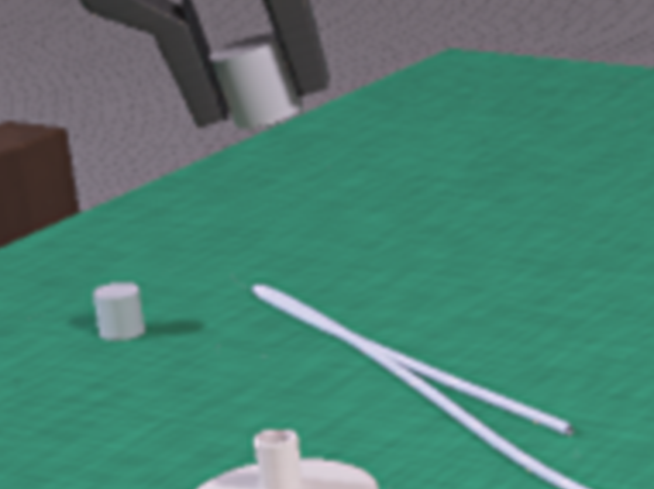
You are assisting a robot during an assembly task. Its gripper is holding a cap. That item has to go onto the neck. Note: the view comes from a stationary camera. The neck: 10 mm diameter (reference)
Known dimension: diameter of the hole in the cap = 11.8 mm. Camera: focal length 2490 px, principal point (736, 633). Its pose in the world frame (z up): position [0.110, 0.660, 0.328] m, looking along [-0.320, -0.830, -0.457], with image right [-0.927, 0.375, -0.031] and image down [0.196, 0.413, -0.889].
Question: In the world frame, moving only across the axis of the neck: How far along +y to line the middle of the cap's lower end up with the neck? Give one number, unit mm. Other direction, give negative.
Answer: 13.3

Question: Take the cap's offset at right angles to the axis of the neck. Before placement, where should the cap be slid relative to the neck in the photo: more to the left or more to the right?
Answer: It should be slid more to the left.

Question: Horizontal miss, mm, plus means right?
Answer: 7.8 mm

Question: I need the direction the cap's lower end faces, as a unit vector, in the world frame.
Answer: [-0.22, 0.07, -0.97]

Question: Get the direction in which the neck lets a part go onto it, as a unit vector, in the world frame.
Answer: [0.00, 0.00, -1.00]

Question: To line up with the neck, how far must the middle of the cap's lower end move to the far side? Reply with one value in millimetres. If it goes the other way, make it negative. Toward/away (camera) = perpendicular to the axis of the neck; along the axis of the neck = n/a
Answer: -15.0

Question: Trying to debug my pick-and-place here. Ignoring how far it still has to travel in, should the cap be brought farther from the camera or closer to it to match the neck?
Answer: Closer

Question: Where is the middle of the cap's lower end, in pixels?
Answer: (270, 115)

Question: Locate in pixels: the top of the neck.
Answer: (275, 437)

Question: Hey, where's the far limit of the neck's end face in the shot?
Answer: (274, 429)

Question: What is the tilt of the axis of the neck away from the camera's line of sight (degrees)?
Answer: 68°

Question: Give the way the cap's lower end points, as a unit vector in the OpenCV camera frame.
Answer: [0.26, 0.85, 0.46]

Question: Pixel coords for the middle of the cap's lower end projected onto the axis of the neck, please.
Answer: (238, 135)

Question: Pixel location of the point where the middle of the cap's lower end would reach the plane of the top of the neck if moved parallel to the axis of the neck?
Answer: (305, 411)

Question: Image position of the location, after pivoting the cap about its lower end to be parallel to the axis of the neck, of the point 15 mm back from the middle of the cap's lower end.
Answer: (262, 51)
